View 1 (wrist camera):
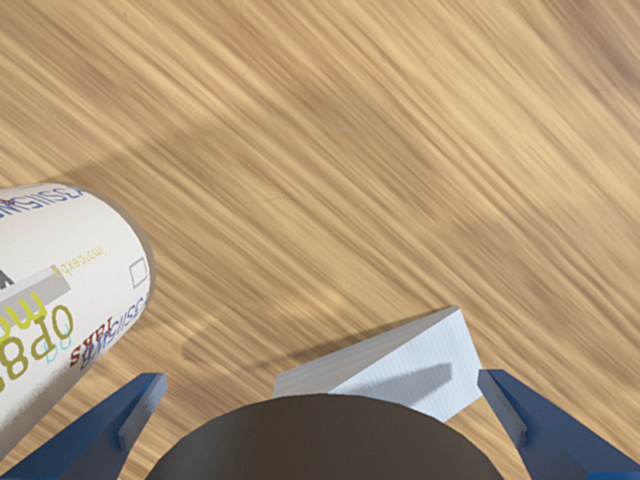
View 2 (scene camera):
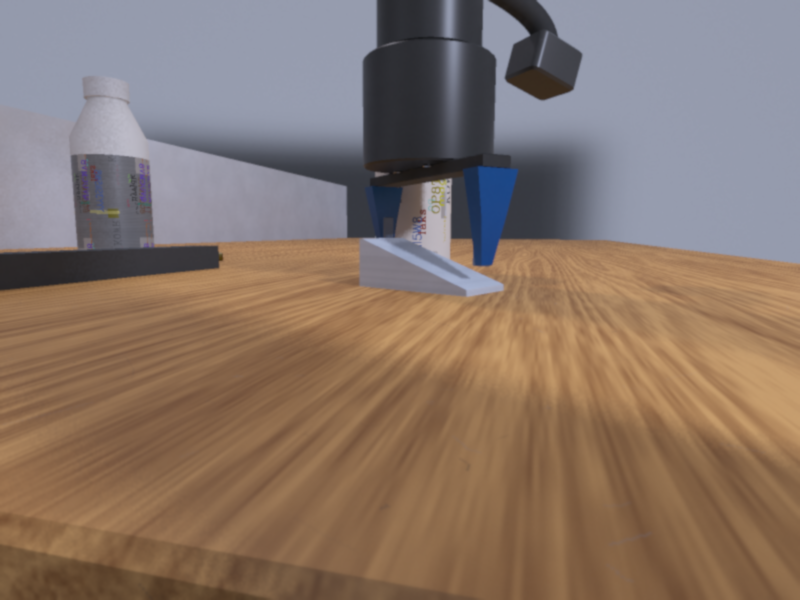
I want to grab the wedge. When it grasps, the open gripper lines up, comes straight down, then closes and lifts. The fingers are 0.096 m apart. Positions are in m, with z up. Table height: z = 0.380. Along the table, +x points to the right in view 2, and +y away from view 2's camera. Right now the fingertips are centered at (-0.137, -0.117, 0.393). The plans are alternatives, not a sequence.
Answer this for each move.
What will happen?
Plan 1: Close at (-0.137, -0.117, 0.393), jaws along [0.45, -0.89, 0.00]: It slips out of the fingers as they lift.
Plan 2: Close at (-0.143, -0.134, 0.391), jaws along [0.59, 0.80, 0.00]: It's held firmly, and lifts cleanly.
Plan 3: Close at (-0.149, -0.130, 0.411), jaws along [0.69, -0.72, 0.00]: The fingers miss it, and close on air.
